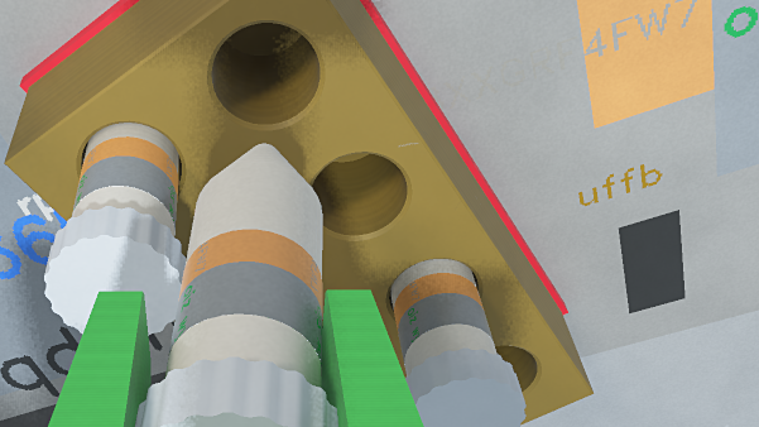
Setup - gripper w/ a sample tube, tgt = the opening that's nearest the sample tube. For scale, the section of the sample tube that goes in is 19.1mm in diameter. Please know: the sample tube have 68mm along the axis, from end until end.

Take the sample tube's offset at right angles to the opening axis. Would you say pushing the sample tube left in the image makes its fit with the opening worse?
Yes

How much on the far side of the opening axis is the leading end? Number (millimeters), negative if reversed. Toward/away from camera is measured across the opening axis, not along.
-0.5

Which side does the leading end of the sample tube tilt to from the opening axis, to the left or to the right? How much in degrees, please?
right, 4°

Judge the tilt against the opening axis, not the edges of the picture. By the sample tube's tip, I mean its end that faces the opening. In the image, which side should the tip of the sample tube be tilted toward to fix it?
Left

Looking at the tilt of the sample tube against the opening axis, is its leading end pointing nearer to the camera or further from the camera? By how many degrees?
0°

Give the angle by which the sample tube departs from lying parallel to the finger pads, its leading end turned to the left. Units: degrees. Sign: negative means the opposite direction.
-4
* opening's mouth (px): (266, 78)
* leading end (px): (264, 156)
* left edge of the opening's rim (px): (211, 81)
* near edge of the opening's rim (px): (263, 25)
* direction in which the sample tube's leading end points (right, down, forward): [0.06, -0.70, 0.71]
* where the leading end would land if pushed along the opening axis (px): (260, 75)
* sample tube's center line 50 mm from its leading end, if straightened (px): (275, 374)
